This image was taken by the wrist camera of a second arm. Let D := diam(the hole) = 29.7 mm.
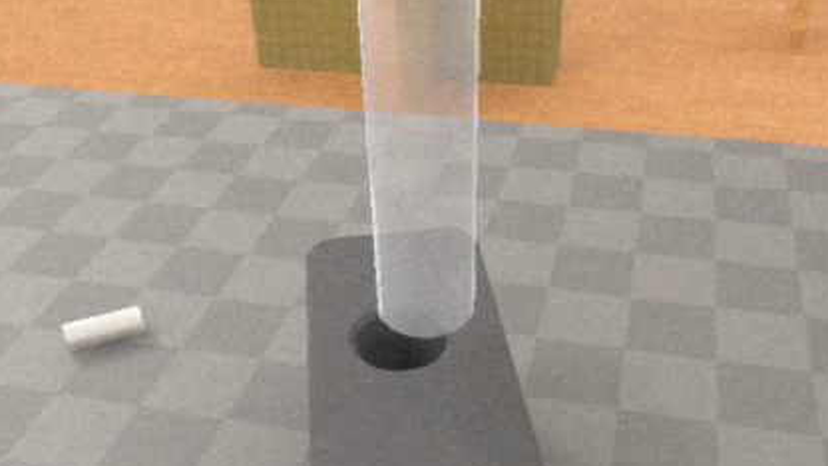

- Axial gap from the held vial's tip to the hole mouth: 21.5 mm
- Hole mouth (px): (401, 335)
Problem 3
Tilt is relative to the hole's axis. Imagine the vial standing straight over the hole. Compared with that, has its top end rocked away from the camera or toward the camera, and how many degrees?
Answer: Toward the camera, 2.6 degrees.
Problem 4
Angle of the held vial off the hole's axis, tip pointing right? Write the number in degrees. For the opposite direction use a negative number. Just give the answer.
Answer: -0.6
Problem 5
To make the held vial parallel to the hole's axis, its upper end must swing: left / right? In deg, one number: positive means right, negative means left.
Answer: -0.6
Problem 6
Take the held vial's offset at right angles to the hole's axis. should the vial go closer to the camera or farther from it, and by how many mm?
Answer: farther from the camera, 14.8 mm
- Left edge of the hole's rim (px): (354, 338)
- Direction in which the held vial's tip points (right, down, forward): [0.02, 0.78, 0.63]
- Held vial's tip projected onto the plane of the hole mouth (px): (428, 365)
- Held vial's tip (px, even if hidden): (426, 308)
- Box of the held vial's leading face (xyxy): [383, 282, 469, 336]
